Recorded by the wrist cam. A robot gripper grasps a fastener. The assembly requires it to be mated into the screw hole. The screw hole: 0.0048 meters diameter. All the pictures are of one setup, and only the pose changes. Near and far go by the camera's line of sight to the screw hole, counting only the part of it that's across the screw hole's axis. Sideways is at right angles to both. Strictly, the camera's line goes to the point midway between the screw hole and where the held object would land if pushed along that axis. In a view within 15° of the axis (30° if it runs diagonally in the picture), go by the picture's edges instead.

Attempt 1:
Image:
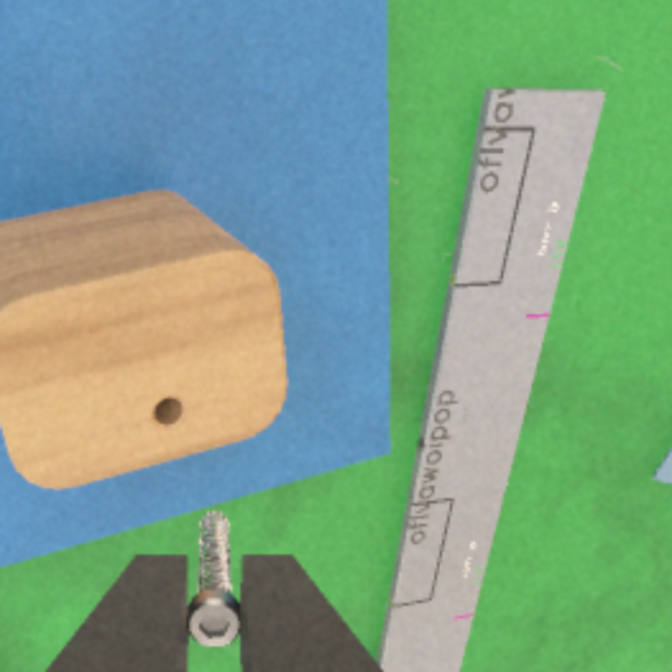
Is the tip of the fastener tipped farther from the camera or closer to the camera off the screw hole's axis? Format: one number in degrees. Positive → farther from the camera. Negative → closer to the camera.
18

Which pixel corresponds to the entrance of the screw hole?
(169, 413)

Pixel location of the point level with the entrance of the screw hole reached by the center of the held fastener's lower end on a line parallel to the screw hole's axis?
(170, 450)

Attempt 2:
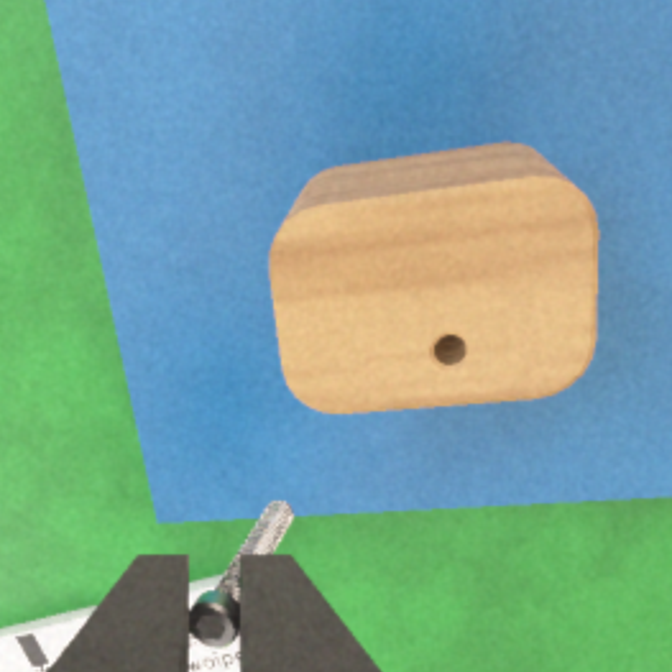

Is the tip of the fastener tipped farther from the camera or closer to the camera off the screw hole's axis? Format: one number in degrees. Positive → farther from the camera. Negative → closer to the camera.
1

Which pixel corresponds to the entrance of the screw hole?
(450, 351)

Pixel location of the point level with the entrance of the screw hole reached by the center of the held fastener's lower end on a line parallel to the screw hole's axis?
(297, 443)

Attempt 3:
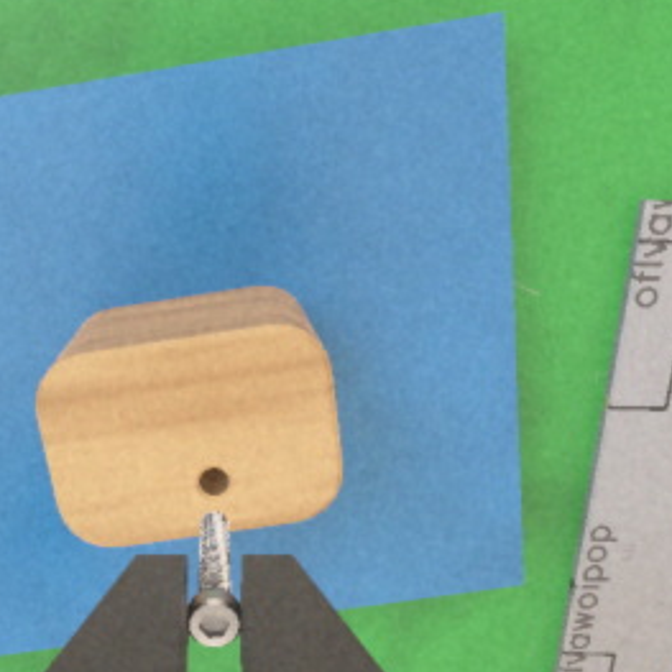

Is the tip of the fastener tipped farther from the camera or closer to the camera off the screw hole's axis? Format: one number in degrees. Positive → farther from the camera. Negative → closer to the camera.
0

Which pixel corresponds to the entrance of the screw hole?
(214, 483)

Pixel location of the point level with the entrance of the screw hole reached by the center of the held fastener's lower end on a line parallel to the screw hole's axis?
(214, 483)

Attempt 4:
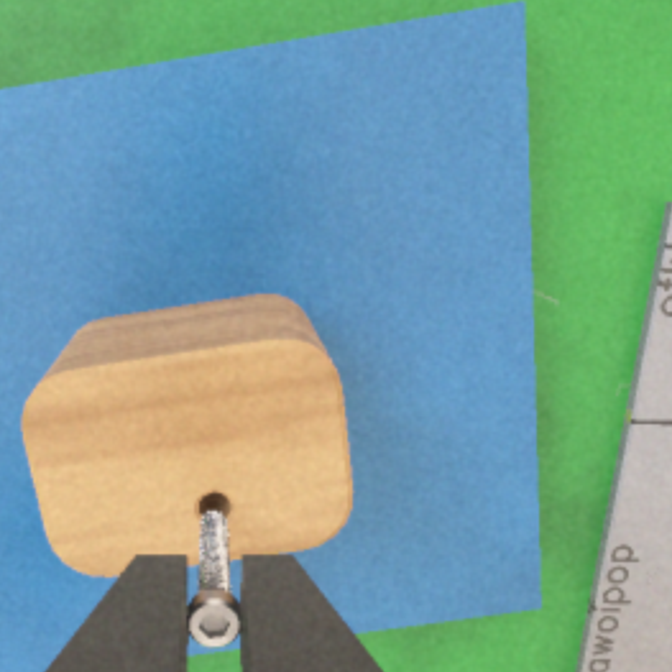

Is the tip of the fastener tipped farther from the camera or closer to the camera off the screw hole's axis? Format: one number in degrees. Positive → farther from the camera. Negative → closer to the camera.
0

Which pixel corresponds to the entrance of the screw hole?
(214, 509)

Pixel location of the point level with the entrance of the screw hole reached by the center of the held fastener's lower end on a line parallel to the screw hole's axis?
(213, 509)

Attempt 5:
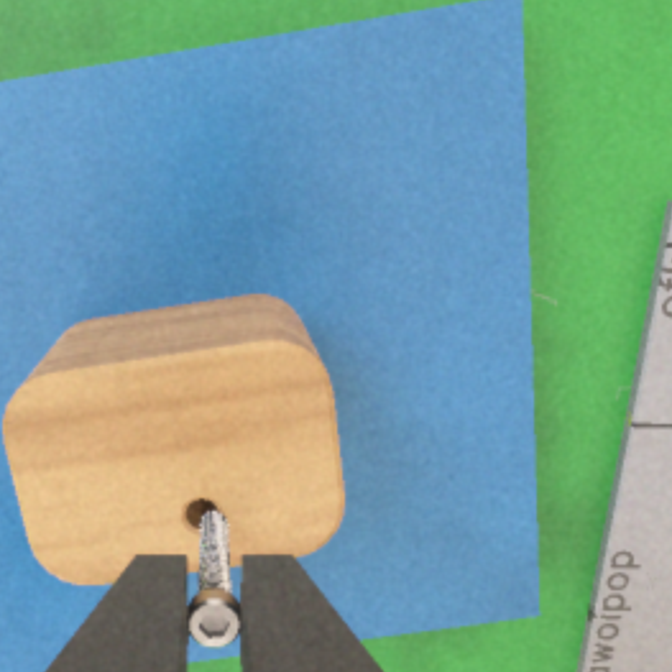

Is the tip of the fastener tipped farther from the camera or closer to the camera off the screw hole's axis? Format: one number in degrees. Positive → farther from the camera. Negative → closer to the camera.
0

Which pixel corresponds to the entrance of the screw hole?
(202, 516)

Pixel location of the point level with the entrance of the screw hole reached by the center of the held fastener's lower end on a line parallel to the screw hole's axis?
(214, 520)

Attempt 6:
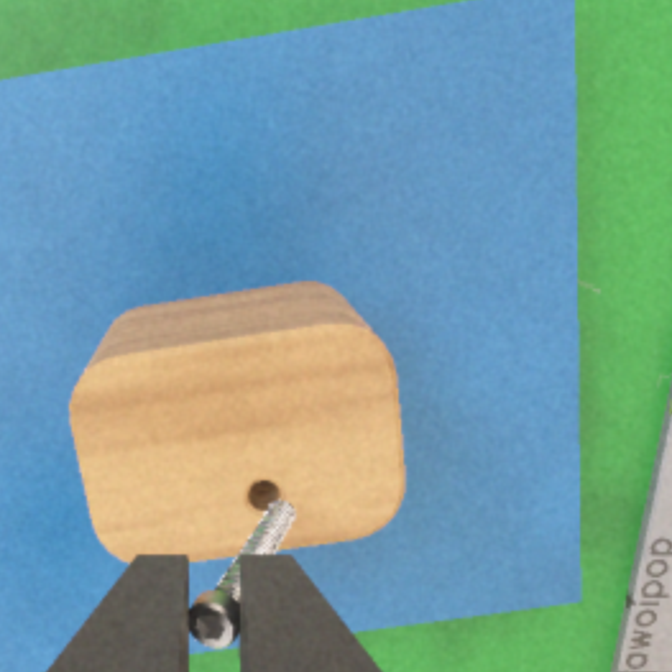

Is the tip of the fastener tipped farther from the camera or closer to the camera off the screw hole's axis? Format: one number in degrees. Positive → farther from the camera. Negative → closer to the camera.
-3

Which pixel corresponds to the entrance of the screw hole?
(264, 497)

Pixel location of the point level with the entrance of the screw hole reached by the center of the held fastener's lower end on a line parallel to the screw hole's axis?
(280, 498)

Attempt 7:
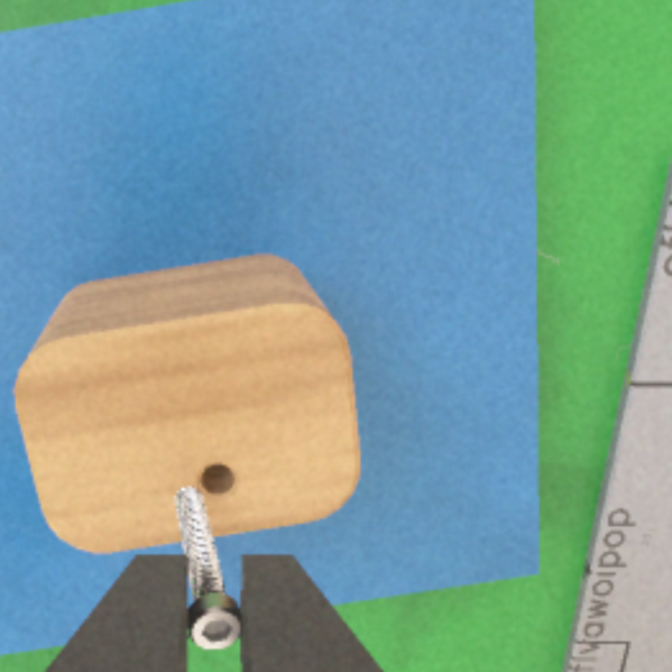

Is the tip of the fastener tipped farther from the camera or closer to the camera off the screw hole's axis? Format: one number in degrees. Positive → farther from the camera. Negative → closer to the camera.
-8

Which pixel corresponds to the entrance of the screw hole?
(217, 481)

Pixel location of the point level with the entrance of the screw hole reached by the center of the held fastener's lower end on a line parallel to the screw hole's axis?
(188, 491)

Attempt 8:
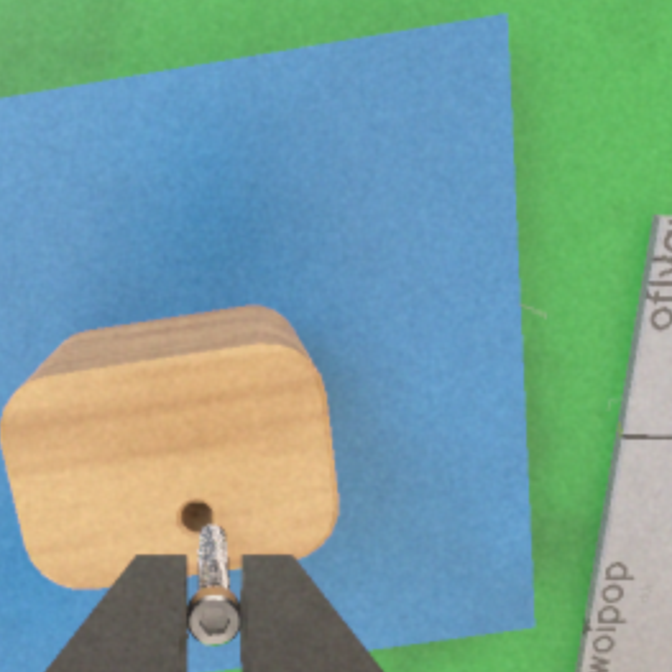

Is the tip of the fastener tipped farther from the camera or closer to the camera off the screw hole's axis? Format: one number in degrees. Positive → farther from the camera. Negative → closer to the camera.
3

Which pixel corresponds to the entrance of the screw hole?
(197, 518)

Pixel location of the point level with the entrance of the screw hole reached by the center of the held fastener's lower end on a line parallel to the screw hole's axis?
(212, 532)
